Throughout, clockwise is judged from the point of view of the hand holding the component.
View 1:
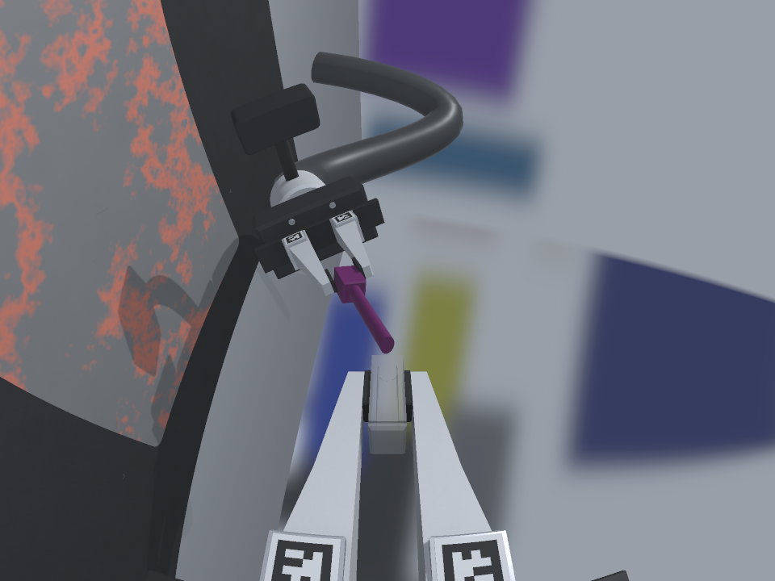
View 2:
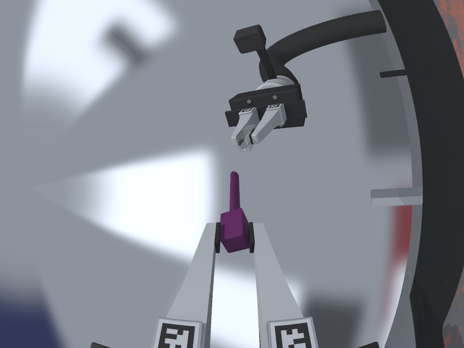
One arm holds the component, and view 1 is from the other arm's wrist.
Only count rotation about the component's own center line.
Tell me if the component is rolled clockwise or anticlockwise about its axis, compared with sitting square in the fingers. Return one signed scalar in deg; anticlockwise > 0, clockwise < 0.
20
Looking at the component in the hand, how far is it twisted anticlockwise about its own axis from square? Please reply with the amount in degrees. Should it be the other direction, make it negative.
20
